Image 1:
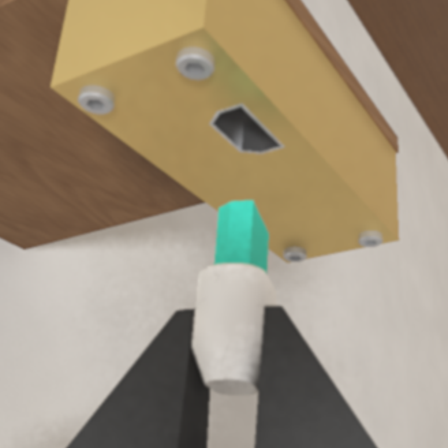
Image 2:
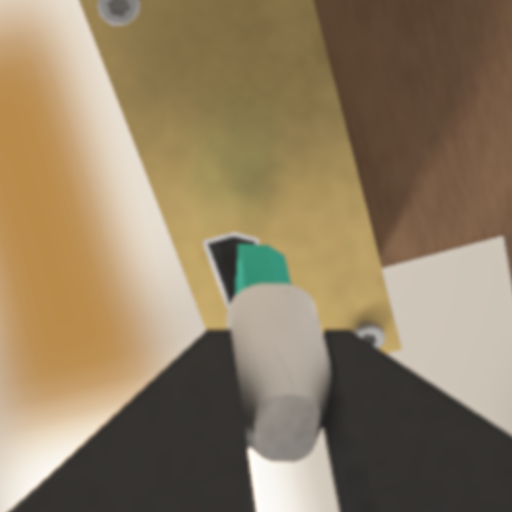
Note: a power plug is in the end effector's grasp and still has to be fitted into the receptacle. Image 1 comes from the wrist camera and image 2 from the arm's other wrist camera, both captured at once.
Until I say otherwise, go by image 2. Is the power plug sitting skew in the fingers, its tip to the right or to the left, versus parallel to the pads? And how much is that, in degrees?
0 degrees
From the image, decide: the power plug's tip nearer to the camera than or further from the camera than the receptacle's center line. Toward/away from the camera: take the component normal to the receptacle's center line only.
Nearer
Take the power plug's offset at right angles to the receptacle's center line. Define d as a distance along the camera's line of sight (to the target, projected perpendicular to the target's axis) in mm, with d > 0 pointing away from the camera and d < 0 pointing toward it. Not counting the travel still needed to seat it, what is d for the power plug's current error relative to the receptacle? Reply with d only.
-7
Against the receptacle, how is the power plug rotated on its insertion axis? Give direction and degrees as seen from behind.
Clockwise 19°
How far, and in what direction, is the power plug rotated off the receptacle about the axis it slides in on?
19 degrees clockwise
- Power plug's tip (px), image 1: [243, 217]
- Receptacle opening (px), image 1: [244, 132]
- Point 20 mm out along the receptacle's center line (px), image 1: [238, 226]
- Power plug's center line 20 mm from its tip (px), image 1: [237, 316]
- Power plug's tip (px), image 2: [259, 279]
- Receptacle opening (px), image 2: [240, 269]
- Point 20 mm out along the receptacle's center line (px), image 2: [251, 342]
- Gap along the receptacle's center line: 14 mm
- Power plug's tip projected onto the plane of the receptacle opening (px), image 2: [251, 231]
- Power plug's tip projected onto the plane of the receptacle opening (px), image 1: [247, 155]
